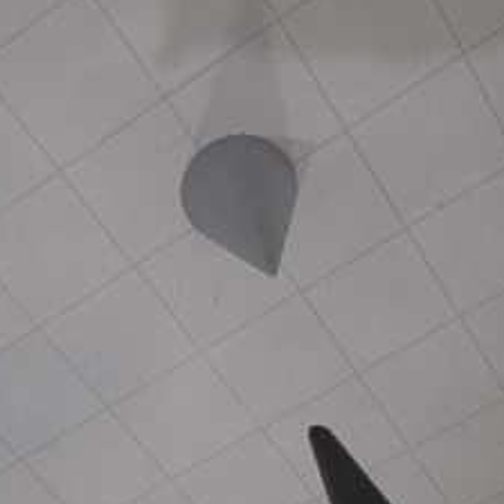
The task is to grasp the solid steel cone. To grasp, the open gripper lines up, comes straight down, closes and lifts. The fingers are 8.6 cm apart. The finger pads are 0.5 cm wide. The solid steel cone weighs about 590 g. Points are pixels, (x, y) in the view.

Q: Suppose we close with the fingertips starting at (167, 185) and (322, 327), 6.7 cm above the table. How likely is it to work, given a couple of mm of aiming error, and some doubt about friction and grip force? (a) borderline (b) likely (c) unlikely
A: c
